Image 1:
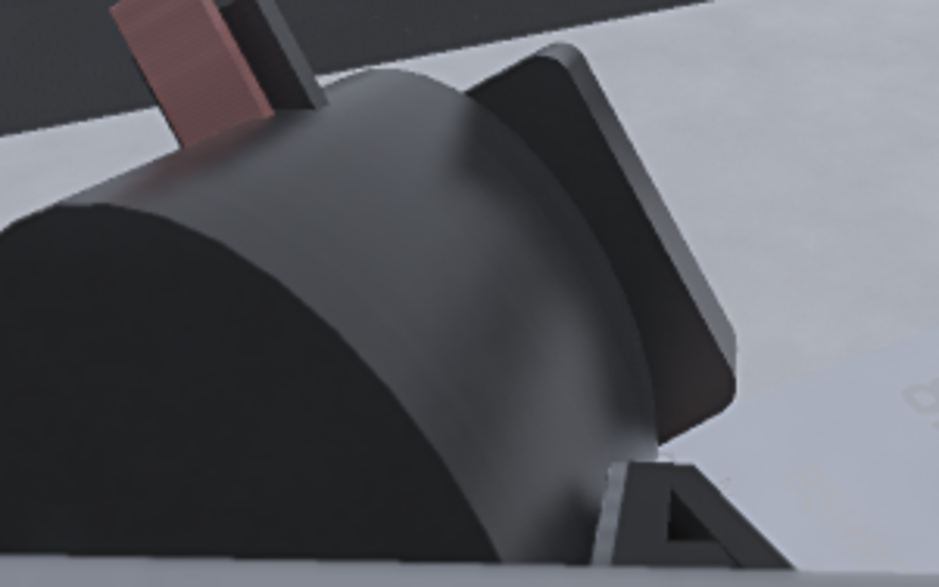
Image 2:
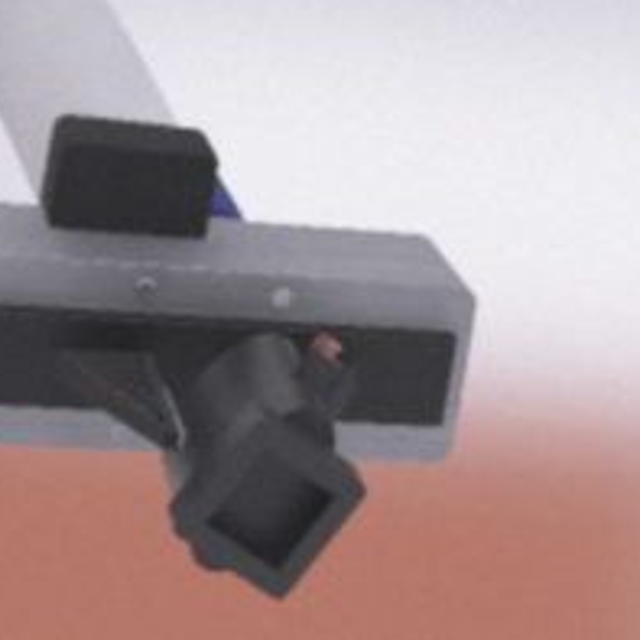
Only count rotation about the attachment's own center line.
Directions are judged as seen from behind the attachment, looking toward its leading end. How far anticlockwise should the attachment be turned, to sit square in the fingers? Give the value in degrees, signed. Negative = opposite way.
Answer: -30
